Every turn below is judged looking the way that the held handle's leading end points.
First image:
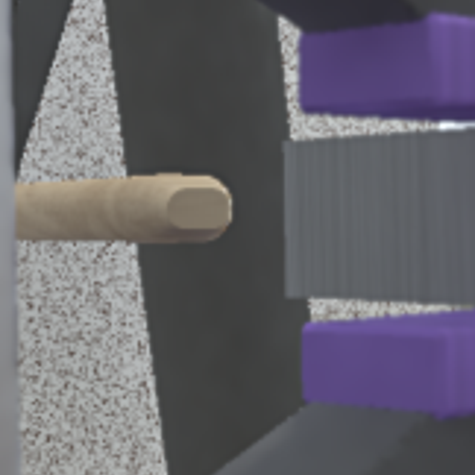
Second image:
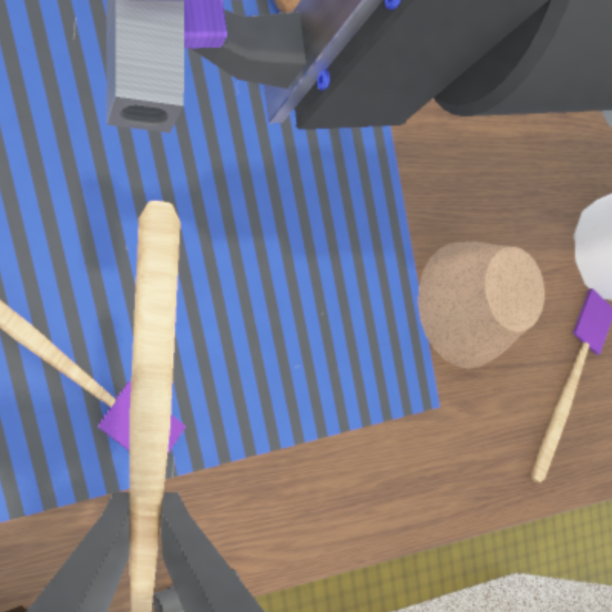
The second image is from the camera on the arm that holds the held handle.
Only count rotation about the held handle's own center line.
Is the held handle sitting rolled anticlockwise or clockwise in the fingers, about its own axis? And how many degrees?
Clockwise, 13°
